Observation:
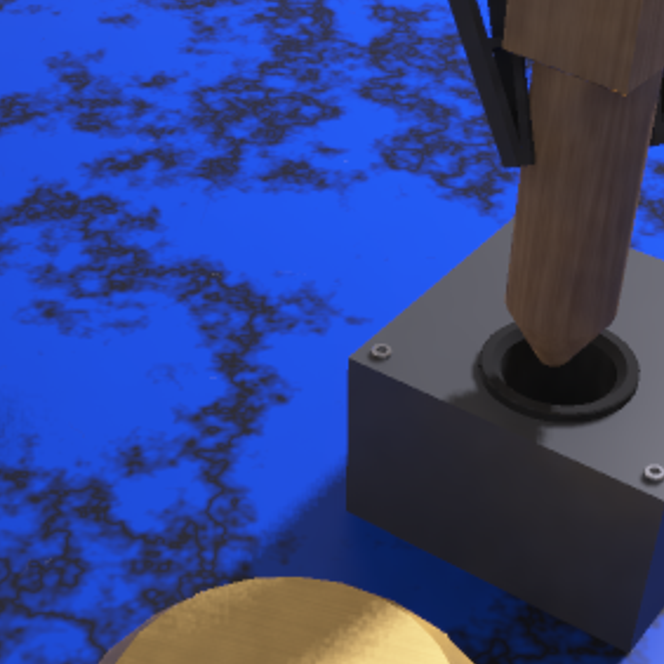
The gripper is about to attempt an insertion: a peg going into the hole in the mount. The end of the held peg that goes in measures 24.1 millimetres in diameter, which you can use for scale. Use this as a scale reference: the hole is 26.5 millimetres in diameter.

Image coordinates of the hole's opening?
(559, 362)
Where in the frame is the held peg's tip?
(553, 357)
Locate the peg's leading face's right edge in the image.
(567, 359)
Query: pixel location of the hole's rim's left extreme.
(501, 355)
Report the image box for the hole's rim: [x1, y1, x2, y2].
[501, 327, 618, 399]
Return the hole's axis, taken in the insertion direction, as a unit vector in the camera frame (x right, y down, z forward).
[-0.02, 0.69, 0.72]
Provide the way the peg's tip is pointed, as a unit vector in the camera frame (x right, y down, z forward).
[-0.03, 0.68, 0.73]
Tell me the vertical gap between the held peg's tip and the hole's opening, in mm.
3.9 mm
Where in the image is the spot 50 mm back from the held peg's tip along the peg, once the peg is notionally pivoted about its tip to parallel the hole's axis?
(582, 151)
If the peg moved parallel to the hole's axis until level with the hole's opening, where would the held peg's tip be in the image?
(551, 371)
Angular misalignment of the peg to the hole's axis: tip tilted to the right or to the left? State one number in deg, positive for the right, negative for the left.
0
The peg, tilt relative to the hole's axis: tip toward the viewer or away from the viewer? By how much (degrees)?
Away, 1°
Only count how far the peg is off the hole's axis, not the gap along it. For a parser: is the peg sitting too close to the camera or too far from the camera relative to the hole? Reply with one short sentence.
It is too close to the camera.
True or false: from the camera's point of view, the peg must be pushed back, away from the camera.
True
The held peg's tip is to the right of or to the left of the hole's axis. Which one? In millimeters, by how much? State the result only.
Left, 1.6 mm
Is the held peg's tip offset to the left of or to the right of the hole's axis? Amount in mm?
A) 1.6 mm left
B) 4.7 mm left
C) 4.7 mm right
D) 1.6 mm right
A
